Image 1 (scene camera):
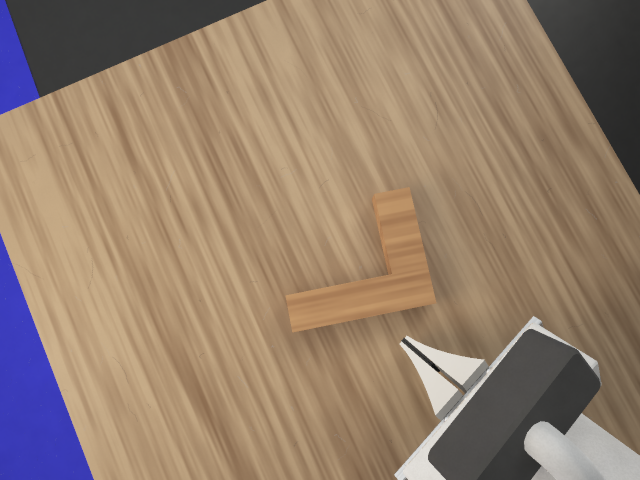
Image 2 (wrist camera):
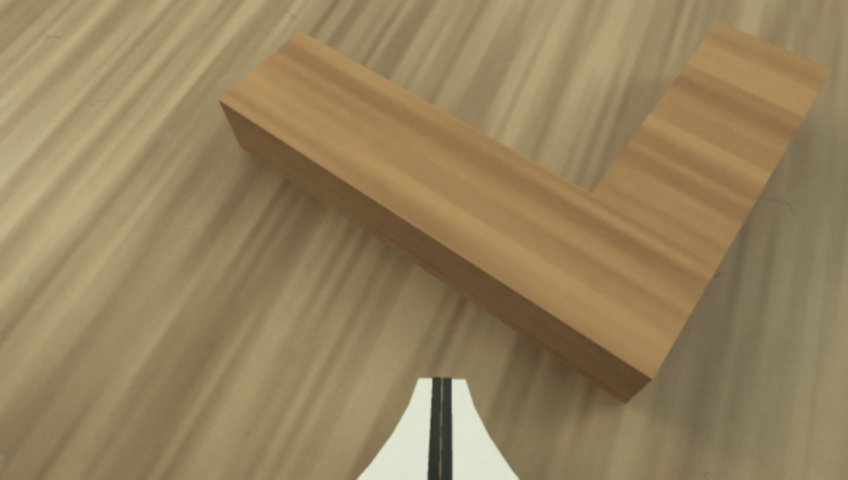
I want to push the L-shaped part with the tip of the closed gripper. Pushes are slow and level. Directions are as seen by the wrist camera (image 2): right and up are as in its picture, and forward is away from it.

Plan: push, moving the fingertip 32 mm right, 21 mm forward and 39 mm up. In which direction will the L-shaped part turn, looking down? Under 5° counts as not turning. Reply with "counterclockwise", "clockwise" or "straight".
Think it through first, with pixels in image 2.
The push goes from [441, 412] to [606, 181].
In image 2, it goes mostly up.
The center of mass is at [541, 180].
The push's line passes right of the center of mass.
Pushing up, right of the center of mass, turns it counterclockwise.
Answer: counterclockwise

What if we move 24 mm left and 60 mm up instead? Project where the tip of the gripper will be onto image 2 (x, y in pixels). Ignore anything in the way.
[291, 33]

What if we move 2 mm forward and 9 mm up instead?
[440, 355]

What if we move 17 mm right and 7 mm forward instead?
[541, 400]
